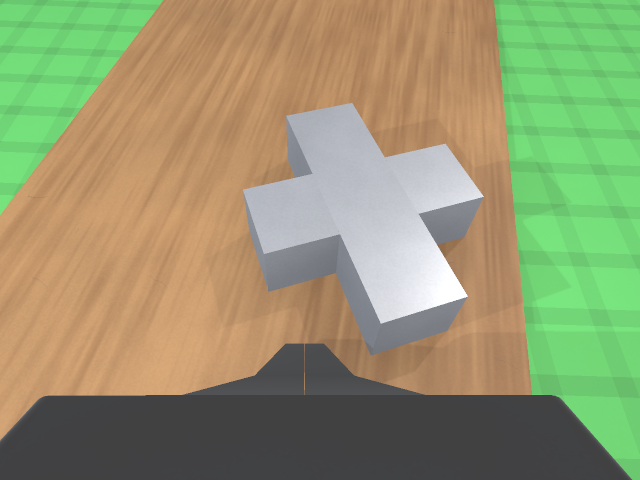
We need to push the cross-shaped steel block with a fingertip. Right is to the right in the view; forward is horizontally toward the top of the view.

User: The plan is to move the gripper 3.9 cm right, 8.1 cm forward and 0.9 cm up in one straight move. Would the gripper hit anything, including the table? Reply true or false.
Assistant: true

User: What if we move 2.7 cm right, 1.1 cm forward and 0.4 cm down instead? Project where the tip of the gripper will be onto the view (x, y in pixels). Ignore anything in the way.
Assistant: (384, 324)
